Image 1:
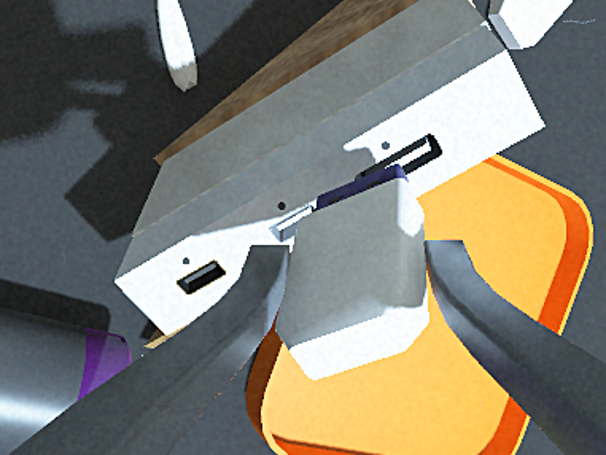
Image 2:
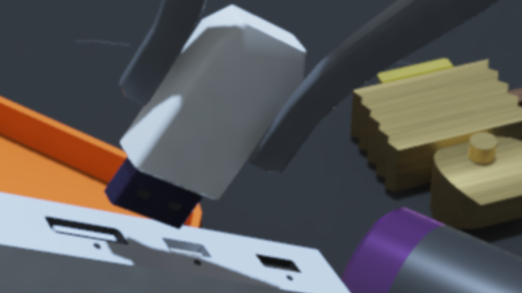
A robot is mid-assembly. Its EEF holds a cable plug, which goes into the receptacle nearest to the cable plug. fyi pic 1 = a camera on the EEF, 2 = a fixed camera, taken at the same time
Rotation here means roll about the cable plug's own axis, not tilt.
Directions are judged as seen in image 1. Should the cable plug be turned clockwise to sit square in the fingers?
yes
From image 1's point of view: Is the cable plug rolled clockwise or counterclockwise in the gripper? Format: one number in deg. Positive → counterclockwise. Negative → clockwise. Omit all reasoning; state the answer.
26
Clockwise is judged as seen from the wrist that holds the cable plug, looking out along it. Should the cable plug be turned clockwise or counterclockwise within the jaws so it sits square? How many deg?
26° clockwise
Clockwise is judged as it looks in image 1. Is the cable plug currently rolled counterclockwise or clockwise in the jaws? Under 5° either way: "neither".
counterclockwise
